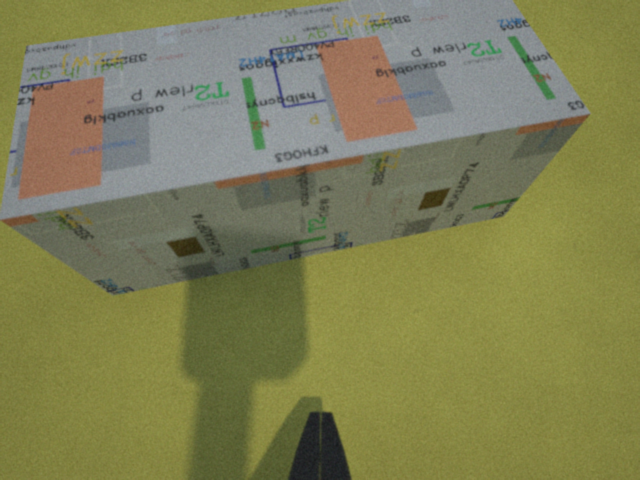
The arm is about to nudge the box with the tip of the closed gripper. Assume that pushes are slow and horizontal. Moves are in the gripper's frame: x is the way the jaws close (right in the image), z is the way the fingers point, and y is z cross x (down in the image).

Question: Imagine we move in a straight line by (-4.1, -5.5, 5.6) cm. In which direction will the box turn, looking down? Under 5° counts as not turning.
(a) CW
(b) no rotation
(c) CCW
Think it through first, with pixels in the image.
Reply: The push goes from (320, 421) to (200, 153).
In the image, it goes mostly up.
The center of mass is at (298, 143). Projected to the push's height, it's at (300, 167).
The push's line passes left of the center of mass.
Pushing up, left of the center of mass, turns it clockwise.
Answer: a

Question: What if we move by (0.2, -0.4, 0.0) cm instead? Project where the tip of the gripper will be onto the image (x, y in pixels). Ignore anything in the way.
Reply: (329, 408)

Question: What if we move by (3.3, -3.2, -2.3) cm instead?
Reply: (532, 377)

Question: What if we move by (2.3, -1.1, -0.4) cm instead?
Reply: (426, 398)

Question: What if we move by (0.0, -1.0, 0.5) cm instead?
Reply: (321, 373)

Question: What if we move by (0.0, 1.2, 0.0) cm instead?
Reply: (320, 460)
